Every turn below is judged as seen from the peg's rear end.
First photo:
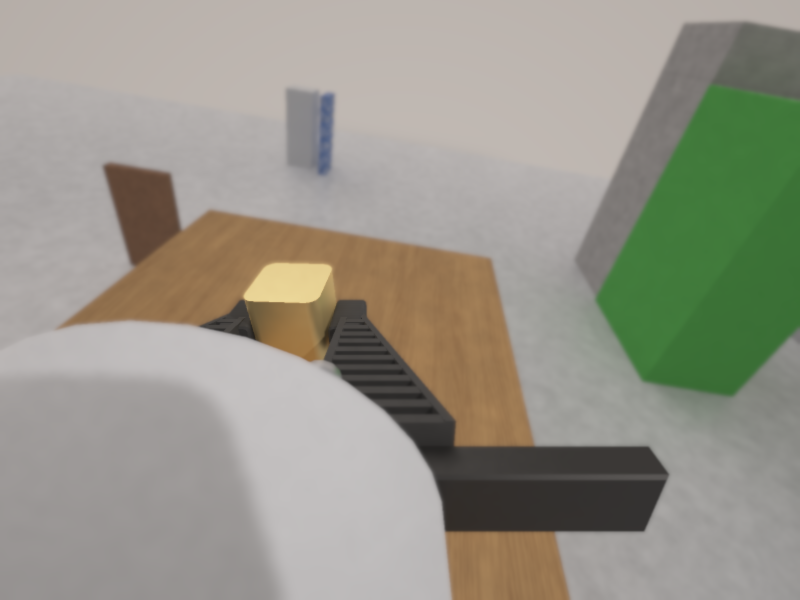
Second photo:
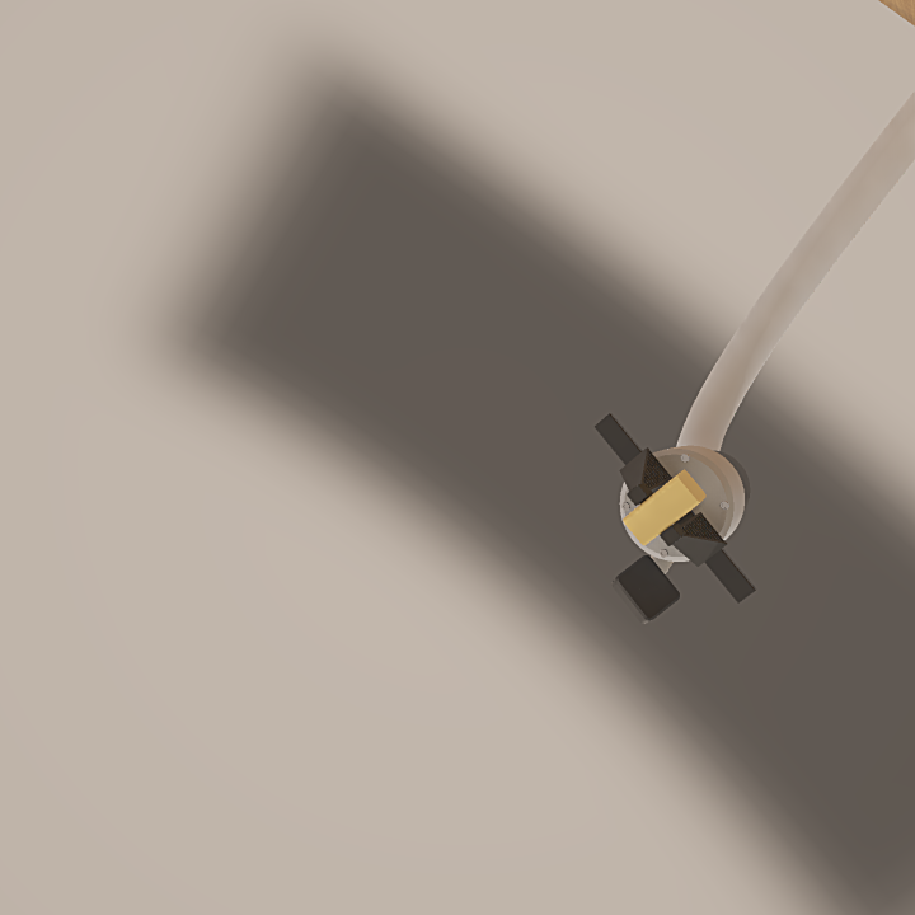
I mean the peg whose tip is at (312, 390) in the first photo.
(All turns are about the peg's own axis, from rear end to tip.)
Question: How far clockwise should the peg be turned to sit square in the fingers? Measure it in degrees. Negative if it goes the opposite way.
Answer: -4.6
